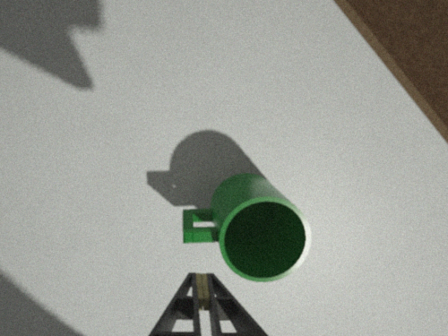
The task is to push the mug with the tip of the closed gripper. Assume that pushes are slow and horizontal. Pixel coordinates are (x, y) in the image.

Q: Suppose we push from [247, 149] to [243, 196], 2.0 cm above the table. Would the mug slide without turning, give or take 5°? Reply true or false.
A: true

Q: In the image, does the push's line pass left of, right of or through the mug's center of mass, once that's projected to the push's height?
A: Through it

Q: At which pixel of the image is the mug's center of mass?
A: [245, 219]

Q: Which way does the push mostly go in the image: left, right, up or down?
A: down
